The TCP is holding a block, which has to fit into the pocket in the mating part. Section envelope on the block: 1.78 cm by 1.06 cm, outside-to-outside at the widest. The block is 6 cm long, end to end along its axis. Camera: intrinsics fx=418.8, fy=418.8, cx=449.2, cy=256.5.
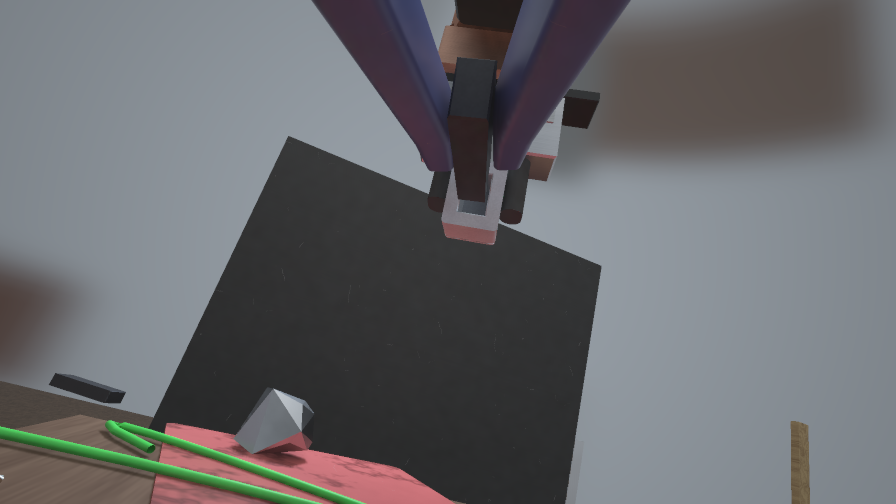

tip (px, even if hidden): (474, 180)
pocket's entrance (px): (475, 192)
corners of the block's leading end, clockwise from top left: (465, 159), (488, 162), (483, 201), (459, 198)
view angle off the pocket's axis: 22.5 degrees
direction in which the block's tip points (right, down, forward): [0.07, 0.21, 0.97]
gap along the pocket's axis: 18.1 mm
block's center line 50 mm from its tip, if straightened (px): (474, 105)
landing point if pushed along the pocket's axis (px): (474, 197)

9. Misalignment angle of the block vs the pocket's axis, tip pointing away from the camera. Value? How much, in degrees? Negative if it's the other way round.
1.3

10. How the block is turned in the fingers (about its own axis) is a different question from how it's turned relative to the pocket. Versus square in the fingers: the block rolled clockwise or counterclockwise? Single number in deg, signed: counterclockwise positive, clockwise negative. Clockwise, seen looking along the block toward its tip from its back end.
-8.2

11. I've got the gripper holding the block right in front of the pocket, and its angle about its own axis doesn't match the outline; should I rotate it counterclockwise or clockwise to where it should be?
Rotate it 2.6° clockwise.

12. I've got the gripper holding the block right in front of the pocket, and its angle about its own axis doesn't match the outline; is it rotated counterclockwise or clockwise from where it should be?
It's rotated 2.6° counterclockwise from where it should be.

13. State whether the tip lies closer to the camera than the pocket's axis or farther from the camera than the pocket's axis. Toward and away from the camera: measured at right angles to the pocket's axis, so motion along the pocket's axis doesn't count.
closer

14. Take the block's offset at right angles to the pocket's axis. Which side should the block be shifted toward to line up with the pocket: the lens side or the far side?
the far side

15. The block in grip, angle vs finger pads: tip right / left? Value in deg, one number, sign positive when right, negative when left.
0.4

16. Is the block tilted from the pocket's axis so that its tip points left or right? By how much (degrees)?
right, 0.4 degrees

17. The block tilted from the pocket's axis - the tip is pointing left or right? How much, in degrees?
right, 0.4 degrees
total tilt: 1.4 degrees
